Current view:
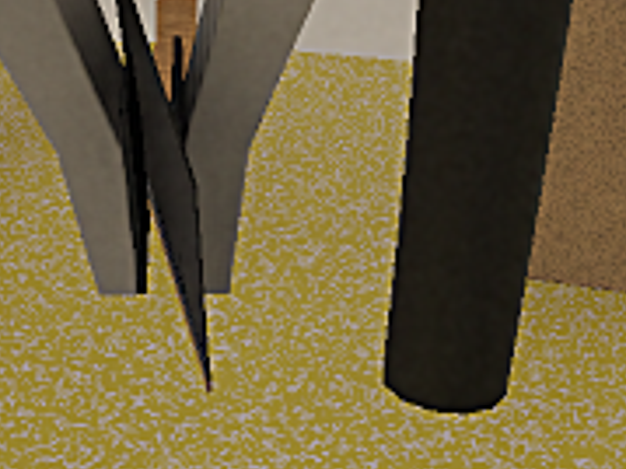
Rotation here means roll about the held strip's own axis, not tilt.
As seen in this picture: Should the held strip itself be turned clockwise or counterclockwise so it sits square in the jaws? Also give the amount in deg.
Clockwise, 16°

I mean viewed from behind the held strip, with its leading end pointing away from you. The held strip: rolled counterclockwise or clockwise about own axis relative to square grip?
Counterclockwise

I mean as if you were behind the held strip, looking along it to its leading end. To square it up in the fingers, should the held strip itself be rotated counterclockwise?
No
